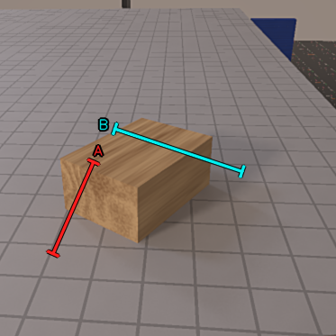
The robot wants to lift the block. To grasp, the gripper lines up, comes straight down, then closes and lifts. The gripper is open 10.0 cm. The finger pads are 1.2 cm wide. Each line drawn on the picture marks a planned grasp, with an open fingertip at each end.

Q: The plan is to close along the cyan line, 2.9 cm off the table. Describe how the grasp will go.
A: It's held firmly, and lifts cleanly.
